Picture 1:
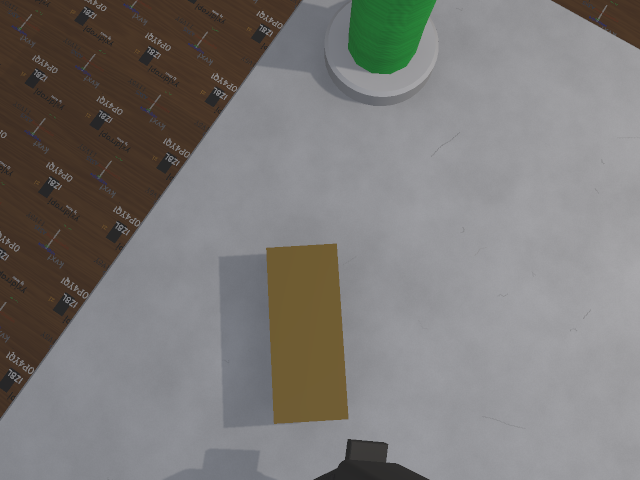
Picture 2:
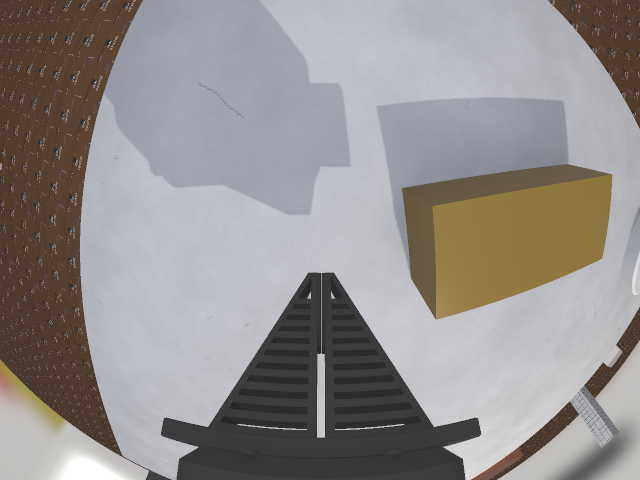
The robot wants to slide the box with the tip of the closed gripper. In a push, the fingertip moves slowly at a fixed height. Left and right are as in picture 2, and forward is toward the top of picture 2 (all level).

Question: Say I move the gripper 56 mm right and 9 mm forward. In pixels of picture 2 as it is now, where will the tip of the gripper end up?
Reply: (452, 257)

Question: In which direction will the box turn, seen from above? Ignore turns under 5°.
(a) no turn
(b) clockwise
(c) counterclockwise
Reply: a

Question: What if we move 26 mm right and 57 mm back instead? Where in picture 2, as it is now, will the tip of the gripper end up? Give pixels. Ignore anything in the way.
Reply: (370, 371)

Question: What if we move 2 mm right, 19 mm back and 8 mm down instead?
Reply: (325, 306)

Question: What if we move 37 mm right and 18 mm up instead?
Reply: (422, 300)

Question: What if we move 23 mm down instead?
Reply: (321, 256)

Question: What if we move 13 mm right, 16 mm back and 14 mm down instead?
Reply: (347, 294)

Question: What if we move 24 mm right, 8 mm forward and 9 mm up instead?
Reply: (385, 269)

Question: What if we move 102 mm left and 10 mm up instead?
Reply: (108, 279)

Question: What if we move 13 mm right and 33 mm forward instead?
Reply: (356, 199)
